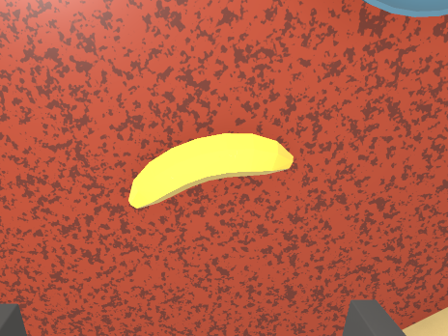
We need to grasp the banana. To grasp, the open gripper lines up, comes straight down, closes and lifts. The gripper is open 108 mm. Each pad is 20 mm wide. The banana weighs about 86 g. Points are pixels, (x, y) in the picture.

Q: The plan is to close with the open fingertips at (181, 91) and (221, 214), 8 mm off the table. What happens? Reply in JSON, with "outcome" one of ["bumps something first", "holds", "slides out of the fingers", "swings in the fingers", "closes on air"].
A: {"outcome": "holds"}
